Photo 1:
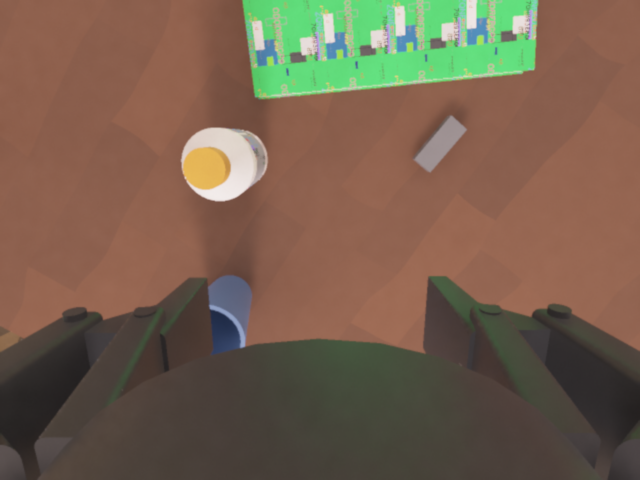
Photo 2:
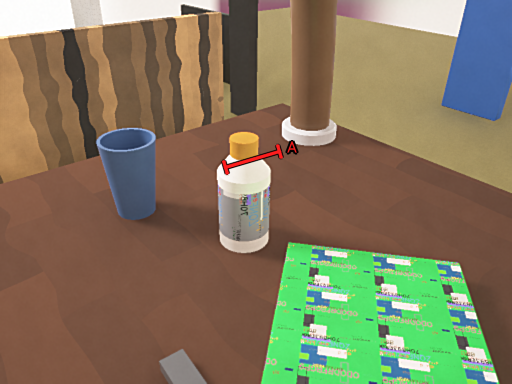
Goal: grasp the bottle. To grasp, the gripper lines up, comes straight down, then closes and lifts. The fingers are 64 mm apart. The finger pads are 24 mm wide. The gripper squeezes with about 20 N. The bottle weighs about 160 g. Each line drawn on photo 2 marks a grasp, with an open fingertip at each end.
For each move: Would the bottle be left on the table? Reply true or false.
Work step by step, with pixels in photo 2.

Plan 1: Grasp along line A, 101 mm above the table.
Open fingertips: (225, 167) and (279, 151)
Way in: clear.
The fingers overlap it by 20 mm from their tips.
Width at the pads: 28 mm
Once gripped, the pads press on it head-on.
Weight: about 160 g
Center of mass: (244, 198), 7 mm horizontally from the middle of where it's gripped
The pads can hold that.
Answer: false
